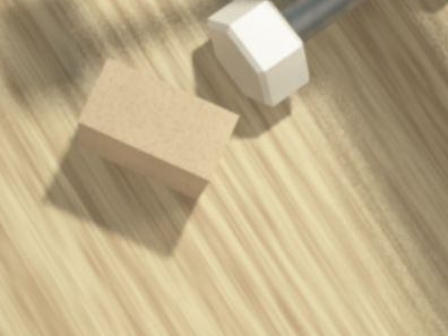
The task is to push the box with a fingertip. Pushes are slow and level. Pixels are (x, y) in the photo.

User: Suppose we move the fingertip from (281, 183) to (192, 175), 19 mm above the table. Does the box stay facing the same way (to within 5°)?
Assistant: No.

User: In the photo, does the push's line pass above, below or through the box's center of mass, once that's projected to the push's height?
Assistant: Below it

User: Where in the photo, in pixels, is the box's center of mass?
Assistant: (154, 131)

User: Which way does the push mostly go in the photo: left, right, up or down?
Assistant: left
